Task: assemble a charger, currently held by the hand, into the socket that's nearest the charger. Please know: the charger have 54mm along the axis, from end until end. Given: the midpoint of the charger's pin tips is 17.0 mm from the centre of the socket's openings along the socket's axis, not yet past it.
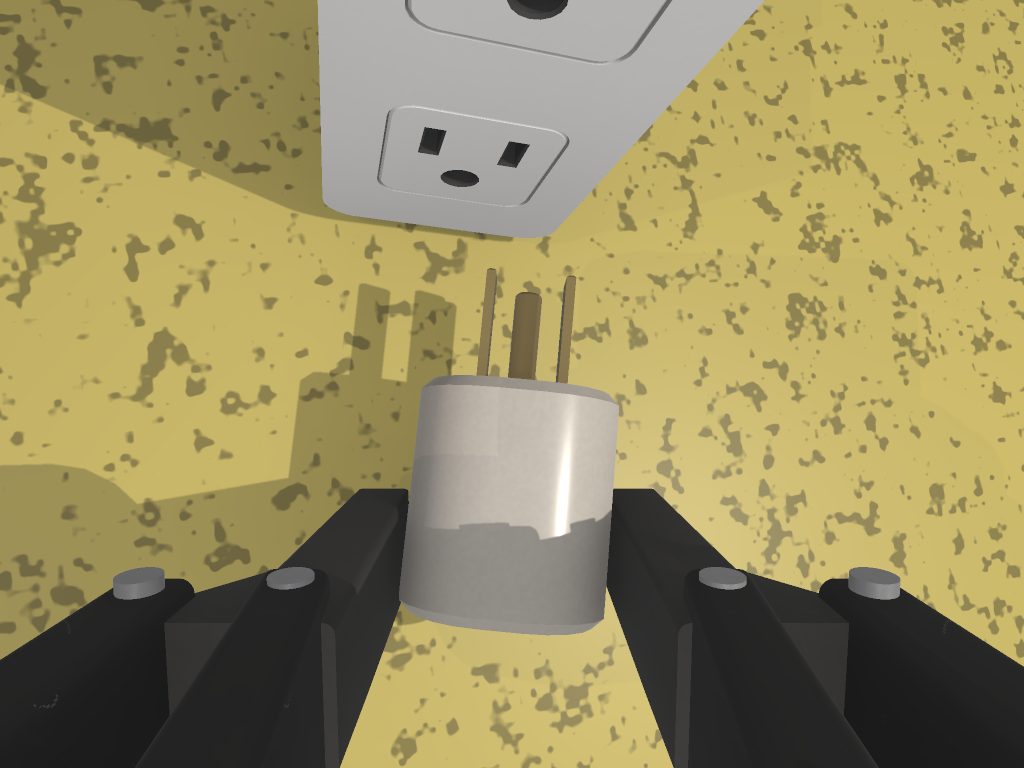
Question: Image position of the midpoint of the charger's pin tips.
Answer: (530, 285)

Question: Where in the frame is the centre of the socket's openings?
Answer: (466, 163)

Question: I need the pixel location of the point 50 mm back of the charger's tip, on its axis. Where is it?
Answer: (502, 586)

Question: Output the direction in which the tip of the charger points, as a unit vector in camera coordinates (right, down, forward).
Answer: [0.09, -0.99, 0.13]

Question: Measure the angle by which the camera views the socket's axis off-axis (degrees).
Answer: 64°

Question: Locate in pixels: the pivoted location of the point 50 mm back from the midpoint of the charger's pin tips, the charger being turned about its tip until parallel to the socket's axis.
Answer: (518, 588)

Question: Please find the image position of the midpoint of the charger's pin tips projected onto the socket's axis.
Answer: (460, 265)

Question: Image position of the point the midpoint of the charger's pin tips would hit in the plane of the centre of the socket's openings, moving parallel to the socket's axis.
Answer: (533, 190)

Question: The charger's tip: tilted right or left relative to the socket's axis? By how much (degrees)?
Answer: Right, 3°

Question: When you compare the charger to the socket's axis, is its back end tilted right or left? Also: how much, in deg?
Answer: Left, 3°

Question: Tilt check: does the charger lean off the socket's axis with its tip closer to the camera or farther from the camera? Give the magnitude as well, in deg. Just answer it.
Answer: Closer, 1°

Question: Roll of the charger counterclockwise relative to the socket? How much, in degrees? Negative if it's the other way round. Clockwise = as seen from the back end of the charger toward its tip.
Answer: 14

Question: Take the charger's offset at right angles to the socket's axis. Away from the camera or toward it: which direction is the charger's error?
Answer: Away from the camera.
